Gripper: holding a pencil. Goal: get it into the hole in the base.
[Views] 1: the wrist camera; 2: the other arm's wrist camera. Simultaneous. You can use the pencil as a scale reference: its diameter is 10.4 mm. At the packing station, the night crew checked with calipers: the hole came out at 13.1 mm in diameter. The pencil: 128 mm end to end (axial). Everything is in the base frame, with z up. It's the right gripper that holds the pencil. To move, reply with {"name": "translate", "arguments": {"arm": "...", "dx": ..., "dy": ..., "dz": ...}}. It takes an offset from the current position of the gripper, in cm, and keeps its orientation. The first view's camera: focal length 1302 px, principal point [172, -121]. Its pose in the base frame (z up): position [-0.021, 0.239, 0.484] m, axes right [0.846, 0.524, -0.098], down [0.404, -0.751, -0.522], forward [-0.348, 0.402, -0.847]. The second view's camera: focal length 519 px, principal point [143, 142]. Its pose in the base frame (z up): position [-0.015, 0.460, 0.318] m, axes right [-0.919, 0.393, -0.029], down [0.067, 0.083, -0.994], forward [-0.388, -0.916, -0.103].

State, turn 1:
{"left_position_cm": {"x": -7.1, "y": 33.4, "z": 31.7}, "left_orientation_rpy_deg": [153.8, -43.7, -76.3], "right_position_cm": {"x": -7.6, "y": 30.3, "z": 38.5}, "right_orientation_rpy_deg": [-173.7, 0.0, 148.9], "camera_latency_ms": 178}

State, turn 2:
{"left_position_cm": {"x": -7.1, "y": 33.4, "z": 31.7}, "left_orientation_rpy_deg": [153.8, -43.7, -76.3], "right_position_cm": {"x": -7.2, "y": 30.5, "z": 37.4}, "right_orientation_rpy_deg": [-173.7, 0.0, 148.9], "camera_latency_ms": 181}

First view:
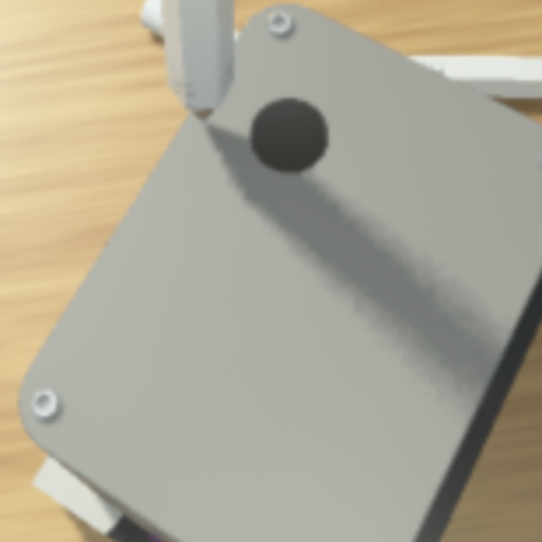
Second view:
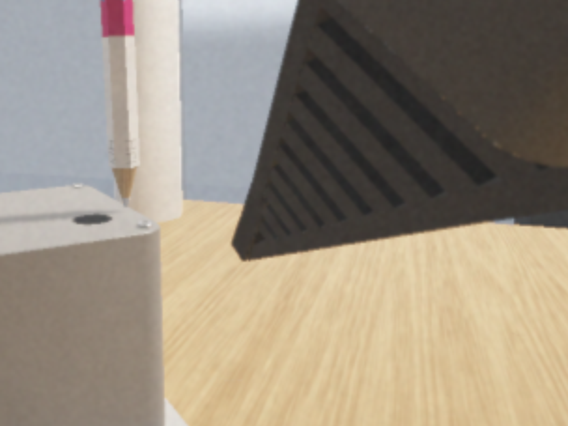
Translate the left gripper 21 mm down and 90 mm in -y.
{"name": "translate", "arguments": {"arm": "left", "dx": 0.0, "dy": -9.0, "dz": -2.1}}
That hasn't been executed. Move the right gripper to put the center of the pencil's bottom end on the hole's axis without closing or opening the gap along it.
{"name": "translate", "arguments": {"arm": "right", "dx": 1.4, "dy": 0.5, "dz": 0.0}}
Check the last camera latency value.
181 ms
